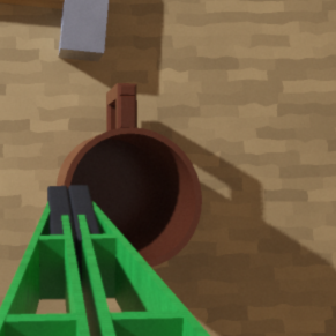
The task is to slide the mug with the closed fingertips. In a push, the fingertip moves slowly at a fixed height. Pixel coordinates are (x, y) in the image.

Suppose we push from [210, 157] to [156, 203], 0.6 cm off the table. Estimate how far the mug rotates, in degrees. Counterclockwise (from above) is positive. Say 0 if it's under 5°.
-30
